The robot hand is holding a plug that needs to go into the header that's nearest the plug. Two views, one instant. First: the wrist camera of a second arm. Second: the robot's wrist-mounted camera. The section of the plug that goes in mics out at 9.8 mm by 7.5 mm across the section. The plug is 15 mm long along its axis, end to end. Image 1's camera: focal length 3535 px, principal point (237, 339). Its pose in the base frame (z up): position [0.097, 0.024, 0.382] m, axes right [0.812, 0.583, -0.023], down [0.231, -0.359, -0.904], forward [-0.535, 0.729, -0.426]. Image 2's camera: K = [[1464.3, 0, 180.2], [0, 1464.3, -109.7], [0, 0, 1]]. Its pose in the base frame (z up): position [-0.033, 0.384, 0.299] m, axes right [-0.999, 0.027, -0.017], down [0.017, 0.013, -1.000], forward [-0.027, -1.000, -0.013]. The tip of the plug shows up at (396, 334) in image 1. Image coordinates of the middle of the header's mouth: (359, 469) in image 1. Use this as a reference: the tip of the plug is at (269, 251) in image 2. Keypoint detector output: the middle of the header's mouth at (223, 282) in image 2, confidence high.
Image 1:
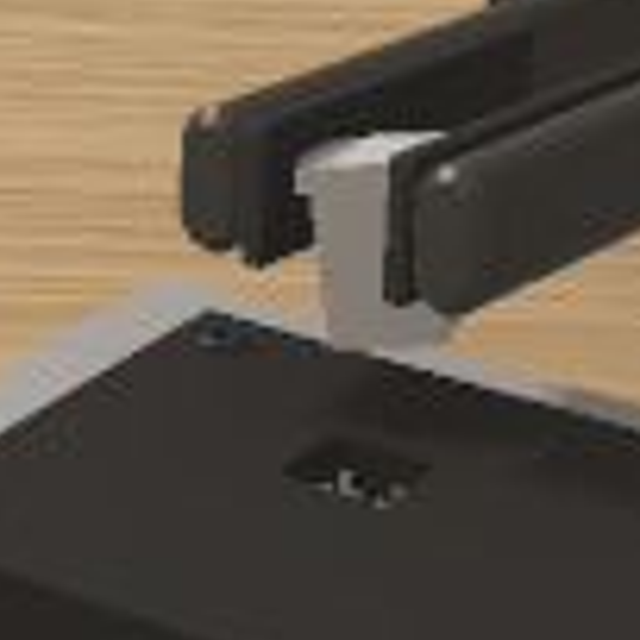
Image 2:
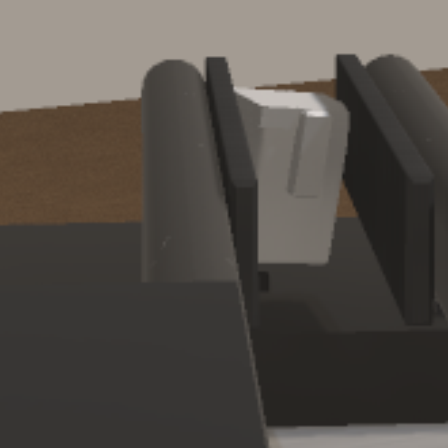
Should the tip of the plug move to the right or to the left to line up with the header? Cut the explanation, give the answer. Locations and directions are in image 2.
left
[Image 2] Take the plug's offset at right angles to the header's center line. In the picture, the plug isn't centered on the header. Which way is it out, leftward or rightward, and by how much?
Rightward, 4.8 mm
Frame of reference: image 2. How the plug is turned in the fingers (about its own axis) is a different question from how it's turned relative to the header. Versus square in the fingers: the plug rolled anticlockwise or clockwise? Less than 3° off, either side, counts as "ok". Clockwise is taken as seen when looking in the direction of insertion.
anticlockwise
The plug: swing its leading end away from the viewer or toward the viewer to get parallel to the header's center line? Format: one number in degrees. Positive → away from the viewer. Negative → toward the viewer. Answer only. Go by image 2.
-2
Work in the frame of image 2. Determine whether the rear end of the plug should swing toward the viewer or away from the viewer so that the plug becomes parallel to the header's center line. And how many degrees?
away, 2°
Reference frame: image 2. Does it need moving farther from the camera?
Yes.
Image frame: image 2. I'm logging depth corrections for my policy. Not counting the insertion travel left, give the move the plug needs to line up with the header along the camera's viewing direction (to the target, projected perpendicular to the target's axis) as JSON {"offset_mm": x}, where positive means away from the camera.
{"offset_mm": 11.2}
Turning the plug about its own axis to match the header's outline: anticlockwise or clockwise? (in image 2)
clockwise
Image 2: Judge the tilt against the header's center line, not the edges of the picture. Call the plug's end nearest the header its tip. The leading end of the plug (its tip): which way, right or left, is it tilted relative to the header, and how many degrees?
Left, 10°
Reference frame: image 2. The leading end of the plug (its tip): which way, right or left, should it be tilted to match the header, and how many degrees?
Right, 10°
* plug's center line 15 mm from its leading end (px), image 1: (373, 155)
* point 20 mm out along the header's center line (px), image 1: (357, 235)
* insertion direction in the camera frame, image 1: [0.02, 0.90, 0.43]
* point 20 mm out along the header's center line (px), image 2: (220, 95)
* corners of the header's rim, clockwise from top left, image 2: (174, 273), (268, 270), (275, 291), (176, 294)
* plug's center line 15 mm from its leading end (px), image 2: (293, 103)
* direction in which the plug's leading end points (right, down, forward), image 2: [-0.15, 0.99, 0.05]
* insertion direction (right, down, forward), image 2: [0.02, 1.00, 0.01]
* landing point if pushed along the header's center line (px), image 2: (270, 313)
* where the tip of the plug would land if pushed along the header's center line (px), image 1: (397, 402)
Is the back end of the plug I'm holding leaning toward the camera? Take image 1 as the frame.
No.
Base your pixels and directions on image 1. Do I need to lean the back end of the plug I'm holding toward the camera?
Yes.
